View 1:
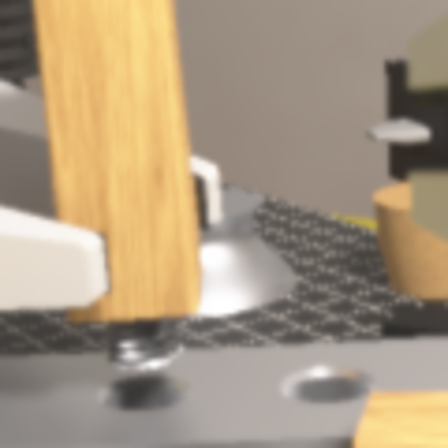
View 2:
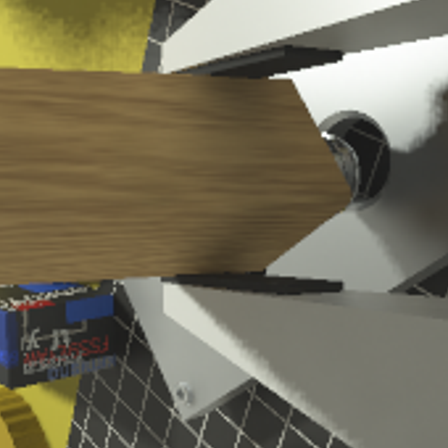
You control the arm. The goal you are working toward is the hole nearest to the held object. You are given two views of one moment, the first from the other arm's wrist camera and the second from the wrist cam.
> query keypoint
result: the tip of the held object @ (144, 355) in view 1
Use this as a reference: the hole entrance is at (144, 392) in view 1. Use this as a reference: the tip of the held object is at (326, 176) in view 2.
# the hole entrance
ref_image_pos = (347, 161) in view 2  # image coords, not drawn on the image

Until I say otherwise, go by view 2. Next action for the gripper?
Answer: Tilt the held object's back end 4° down in the image, pivoting on its leading end. Shift the held object 2 mm up in the image and 1 mm farther from the camera. Then push it straight in.

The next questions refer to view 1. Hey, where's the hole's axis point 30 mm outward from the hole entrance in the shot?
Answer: (134, 250)

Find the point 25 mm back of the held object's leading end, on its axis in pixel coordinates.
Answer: (131, 239)

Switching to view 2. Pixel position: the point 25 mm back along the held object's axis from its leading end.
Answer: (222, 177)

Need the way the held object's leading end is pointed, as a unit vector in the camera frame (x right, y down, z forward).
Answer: [0.89, -0.04, 0.46]

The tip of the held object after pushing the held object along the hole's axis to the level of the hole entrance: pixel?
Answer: (353, 173)

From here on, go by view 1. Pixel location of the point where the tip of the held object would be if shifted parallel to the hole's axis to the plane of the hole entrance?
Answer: (146, 387)

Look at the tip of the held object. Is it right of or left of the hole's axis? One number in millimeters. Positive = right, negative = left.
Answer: 1
